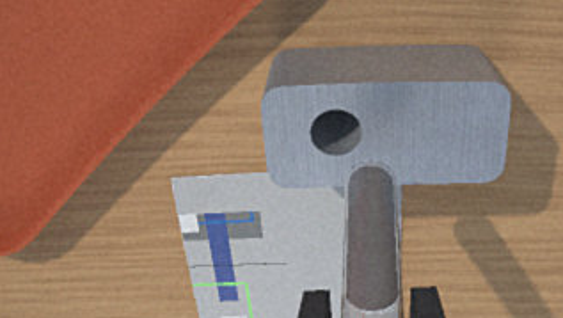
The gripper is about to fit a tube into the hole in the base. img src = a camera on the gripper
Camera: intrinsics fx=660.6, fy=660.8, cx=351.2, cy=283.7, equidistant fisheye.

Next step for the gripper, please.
Swing the tube's rear end 2.6 degrees right and 9.4 degrees to the near side, pivoting on its tip. Shift the tube 10.8 mm left and 9.7 mm to the near side. Then guide it straight in.
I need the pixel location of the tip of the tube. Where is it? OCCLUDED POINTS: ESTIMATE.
[370, 179]
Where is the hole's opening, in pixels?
[336, 132]
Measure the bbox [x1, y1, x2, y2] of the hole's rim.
[310, 109, 361, 155]
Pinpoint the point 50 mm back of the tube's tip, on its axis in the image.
[372, 292]
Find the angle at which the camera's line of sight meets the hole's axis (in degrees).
25.1 degrees
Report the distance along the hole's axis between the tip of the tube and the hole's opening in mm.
17.9 mm
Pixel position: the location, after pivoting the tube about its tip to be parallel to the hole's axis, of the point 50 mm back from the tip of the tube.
[379, 270]
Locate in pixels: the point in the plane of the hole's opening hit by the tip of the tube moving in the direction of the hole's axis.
[368, 155]
